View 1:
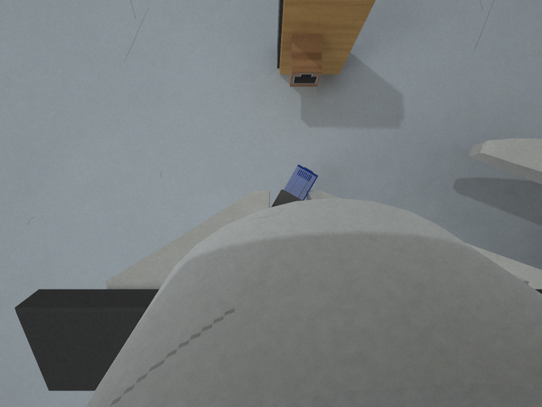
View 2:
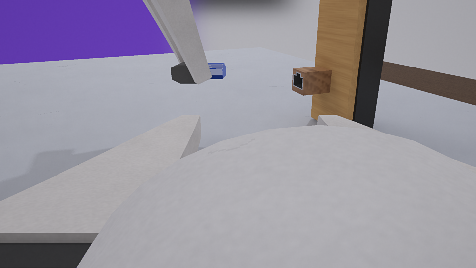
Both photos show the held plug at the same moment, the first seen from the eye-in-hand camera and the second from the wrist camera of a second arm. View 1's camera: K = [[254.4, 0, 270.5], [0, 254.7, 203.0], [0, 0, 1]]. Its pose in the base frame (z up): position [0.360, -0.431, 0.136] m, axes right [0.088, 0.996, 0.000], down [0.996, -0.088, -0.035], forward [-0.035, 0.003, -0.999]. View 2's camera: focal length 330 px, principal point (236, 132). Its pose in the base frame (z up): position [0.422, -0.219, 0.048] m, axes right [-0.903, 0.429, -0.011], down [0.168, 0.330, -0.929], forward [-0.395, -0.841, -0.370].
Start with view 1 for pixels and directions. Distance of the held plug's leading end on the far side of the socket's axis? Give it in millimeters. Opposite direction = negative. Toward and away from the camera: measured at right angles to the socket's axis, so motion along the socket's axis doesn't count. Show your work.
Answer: View 1: tip at (307, 170), socket at (305, 79)
View 2: tip at (224, 72), socket at (298, 81)
Let g be the gap along the axis, d the offset away from view 1's camera, and s the offset to the right in view 1
s ≈ 1.0 mm
In view 1 it looks 42.2 mm out along the axis: 0.89 g + 0.46 d = 42.2
In view 2 it looks -10.8 mm across the axis (down is positive): 0.99 d + 0.12 s = -10.8
Solving: g = 53.1 mm, d = -11.0 mm
Answer: -11.0

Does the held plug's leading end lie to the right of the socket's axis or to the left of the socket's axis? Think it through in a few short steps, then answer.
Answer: Tip at (307, 170), socket at (305, 79)
Gap along the axis ≈ 53.5 mm
Pushed straight in, it lands at (306, 68)
Its miss has a component of 1.9 px to the right
Scale that way ≈ 1.86 px/mm
Offset = 1.9 / 1.86 = 1.0 mm
Answer: right
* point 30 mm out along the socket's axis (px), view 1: (305, 132)
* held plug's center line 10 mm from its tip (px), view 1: (297, 187)
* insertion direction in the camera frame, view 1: [0.00, -1.00, 0.04]
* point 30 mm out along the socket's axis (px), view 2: (258, 85)
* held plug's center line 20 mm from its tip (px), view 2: (193, 72)
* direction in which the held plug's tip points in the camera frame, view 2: [0.99, 0.02, -0.17]
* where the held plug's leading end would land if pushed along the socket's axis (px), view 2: (298, 65)

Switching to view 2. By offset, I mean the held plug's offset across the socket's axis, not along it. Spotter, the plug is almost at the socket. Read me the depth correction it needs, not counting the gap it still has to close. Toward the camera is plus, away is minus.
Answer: -2.1 mm

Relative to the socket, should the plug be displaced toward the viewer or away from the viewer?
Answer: Away from the viewer

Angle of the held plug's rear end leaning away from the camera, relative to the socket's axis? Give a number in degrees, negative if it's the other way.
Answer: 30

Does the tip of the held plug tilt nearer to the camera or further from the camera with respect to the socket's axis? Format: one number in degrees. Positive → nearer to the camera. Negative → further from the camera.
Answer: 30
